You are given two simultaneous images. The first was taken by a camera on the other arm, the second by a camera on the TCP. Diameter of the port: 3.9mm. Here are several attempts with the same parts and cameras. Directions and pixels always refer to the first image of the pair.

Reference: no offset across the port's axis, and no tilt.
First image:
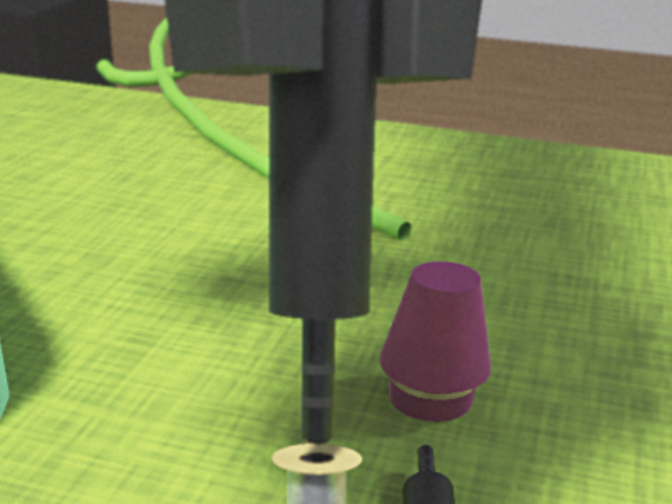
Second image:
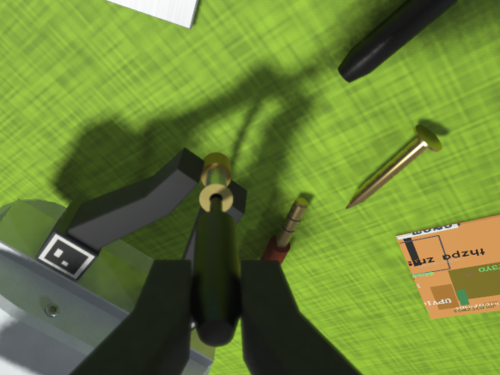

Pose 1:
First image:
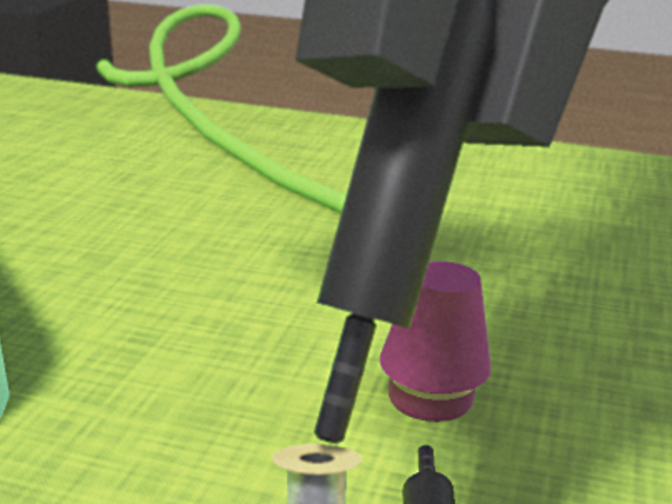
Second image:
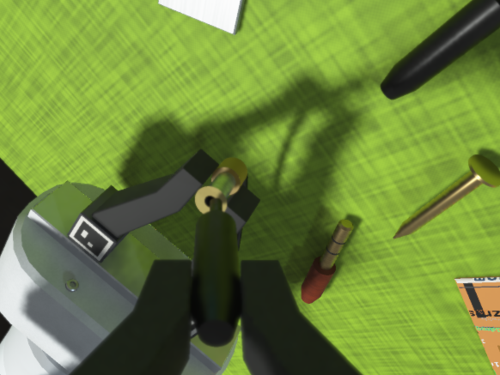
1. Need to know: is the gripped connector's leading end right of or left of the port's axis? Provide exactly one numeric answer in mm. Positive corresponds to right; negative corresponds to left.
1.1
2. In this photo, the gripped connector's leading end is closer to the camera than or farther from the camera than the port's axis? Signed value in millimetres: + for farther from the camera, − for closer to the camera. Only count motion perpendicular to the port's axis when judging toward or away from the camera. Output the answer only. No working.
1.8
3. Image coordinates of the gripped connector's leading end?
[327, 441]
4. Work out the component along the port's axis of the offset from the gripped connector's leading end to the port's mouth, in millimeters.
1.4 mm

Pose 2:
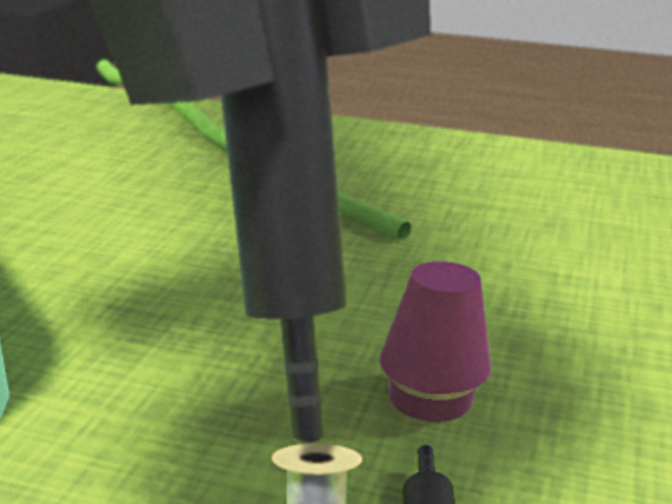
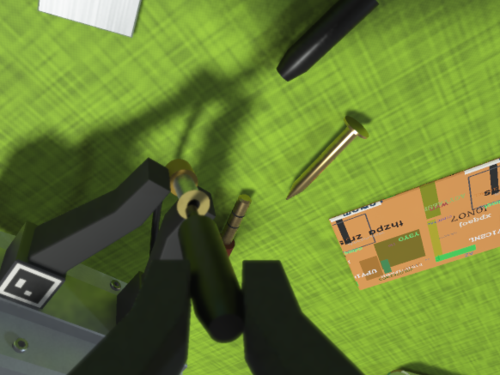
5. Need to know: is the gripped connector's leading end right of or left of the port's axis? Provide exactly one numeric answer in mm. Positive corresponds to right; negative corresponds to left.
-0.9
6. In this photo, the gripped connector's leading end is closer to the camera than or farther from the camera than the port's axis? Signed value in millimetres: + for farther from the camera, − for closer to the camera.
-0.9
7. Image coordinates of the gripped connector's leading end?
[308, 439]
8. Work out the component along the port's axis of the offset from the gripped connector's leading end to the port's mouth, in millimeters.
2.4 mm

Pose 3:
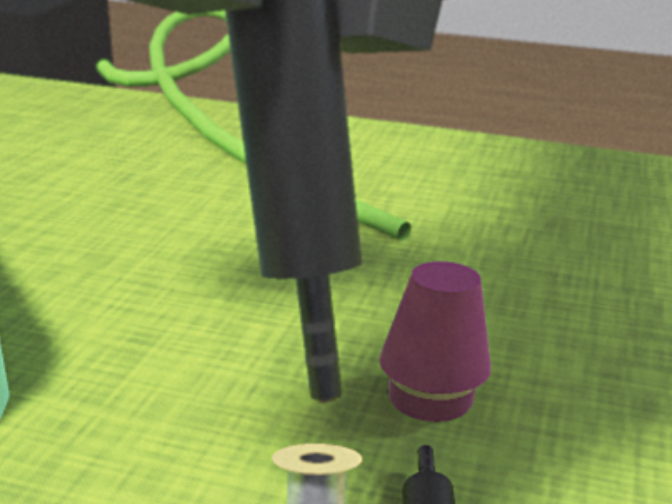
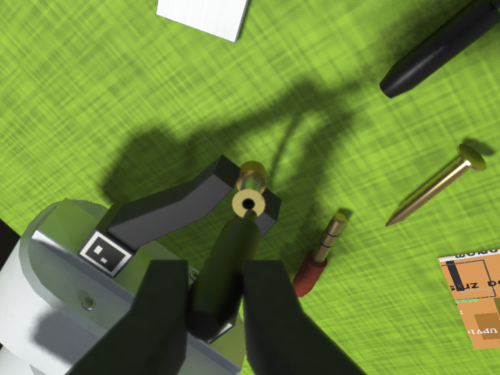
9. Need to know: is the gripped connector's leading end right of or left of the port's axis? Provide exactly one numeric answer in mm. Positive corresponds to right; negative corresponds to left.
1.0
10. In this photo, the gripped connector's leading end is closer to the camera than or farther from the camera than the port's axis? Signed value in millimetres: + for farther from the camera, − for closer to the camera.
0.6
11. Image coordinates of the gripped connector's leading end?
[326, 399]
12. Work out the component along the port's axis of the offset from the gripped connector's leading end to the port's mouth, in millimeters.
6.4 mm

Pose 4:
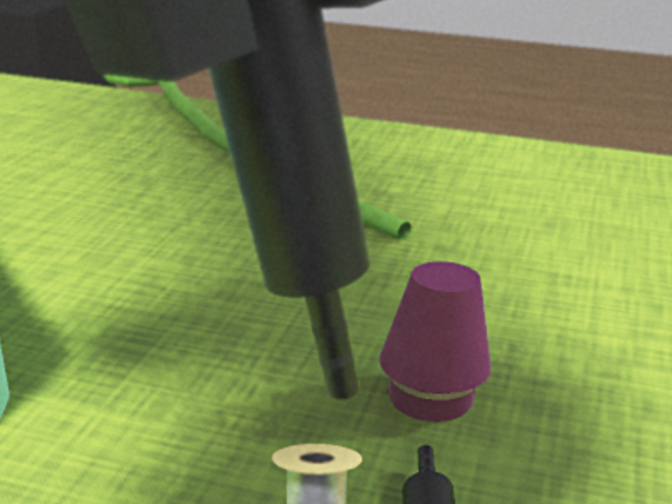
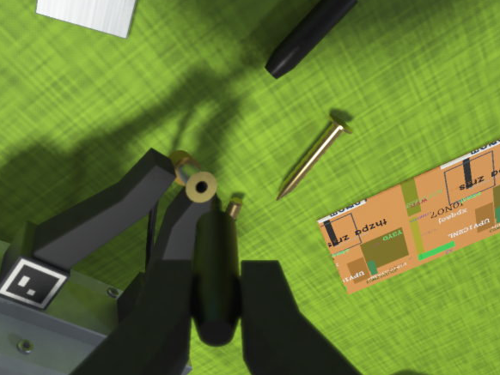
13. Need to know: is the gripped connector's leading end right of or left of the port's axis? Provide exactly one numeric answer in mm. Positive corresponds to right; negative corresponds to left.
2.8
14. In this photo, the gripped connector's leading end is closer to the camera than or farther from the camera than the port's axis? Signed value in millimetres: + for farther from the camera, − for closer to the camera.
-0.6
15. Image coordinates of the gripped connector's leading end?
[344, 393]
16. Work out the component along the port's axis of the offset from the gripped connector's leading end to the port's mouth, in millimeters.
7.4 mm

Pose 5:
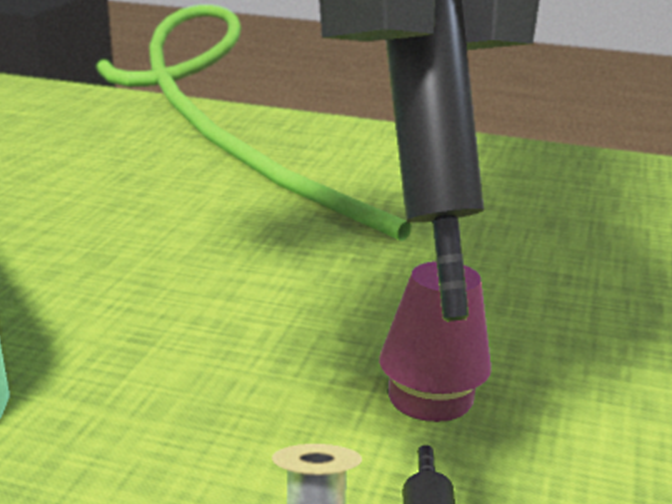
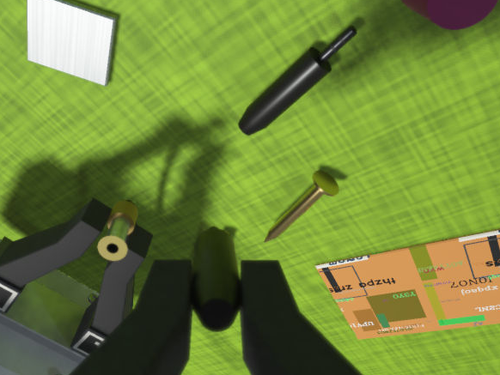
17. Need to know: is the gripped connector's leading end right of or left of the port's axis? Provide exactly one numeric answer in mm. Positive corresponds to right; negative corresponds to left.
15.9
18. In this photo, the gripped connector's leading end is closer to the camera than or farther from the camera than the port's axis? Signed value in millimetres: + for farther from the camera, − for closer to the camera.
31.0
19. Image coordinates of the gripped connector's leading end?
[456, 320]
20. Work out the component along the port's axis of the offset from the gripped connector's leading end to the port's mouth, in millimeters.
9.7 mm
